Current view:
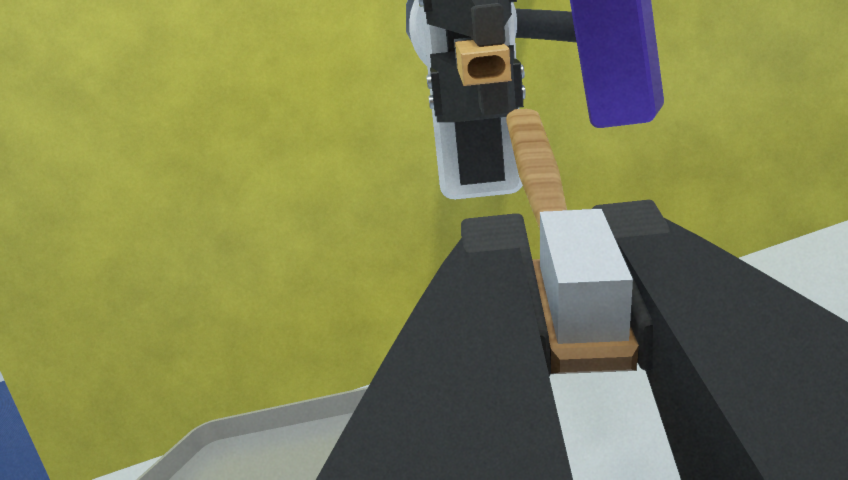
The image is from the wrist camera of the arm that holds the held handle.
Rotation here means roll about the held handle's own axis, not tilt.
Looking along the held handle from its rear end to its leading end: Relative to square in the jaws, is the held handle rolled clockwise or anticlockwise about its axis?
clockwise
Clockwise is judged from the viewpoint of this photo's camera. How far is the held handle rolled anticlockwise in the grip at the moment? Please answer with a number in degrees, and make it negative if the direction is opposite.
-3
